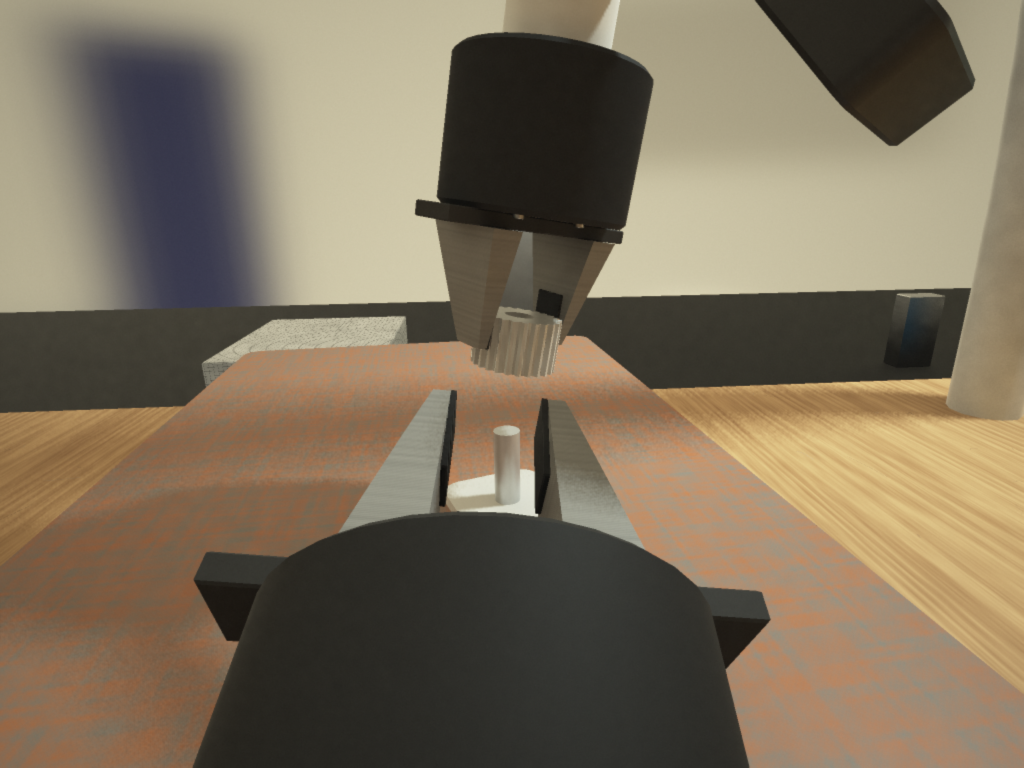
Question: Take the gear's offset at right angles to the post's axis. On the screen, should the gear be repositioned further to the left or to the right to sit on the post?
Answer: It should be repositioned further to the left.

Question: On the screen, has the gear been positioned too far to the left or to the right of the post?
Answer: It has been positioned too far to the right.

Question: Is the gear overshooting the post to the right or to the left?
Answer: right

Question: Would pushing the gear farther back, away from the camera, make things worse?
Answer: No

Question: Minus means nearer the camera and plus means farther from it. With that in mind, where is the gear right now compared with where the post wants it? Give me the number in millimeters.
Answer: -2 mm

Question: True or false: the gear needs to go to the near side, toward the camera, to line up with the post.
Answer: False

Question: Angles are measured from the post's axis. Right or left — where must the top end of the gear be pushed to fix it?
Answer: It must be pushed to the left.
